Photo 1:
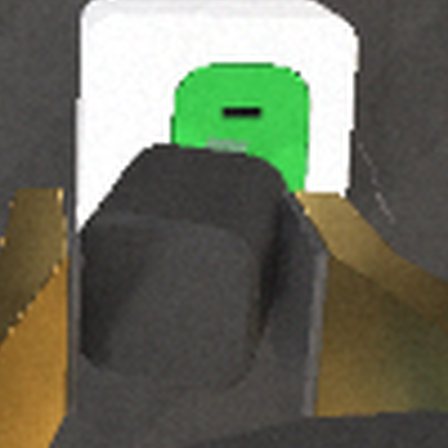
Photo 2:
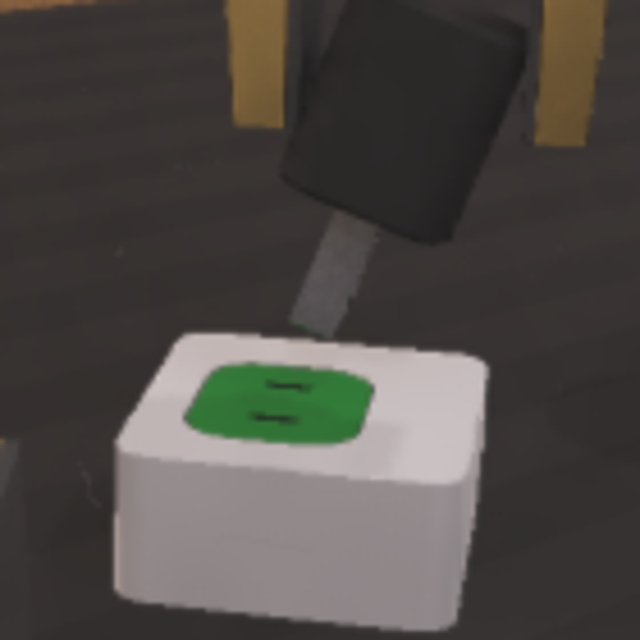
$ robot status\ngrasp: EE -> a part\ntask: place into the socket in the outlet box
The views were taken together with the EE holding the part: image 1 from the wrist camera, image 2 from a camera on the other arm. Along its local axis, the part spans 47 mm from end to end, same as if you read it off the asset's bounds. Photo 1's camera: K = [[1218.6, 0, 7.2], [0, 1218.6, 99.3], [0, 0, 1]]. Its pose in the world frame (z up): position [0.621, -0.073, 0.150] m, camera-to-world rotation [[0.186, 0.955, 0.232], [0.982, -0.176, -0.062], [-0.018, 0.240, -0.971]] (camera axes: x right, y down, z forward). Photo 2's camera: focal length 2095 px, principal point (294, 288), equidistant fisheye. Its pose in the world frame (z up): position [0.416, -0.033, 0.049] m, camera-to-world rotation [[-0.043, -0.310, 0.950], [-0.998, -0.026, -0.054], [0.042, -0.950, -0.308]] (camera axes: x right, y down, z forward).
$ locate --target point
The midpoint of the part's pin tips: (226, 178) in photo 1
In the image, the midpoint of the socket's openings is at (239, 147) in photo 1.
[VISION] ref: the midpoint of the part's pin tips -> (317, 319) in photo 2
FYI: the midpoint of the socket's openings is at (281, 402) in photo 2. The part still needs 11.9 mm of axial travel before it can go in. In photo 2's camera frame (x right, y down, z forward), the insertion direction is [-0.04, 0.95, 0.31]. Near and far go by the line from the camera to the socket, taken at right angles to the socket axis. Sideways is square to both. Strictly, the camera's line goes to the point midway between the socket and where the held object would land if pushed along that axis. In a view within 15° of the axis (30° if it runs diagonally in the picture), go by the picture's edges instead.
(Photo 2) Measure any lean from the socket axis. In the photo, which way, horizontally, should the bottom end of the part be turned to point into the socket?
Right
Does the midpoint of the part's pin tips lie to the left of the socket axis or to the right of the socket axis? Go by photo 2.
Right
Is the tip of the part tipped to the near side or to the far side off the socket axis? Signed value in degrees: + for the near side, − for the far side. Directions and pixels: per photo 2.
+2
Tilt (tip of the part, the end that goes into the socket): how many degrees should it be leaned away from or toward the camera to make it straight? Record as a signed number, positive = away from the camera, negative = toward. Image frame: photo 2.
2°
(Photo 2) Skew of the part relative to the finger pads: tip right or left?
Left
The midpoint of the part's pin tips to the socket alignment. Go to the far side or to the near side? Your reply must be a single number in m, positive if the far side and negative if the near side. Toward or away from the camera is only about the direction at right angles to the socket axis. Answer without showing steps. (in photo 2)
-0.0014
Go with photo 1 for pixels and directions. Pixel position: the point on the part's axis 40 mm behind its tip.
(172, 283)
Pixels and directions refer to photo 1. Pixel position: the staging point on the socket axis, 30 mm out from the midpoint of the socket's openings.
(273, 203)
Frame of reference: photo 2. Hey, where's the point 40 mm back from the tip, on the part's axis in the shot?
(429, 52)
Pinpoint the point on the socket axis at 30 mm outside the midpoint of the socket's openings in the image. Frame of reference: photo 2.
(290, 193)
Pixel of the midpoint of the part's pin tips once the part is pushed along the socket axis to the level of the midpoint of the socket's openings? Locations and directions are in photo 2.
(313, 399)
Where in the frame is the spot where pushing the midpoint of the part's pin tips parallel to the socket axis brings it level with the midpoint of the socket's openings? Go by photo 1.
(215, 158)
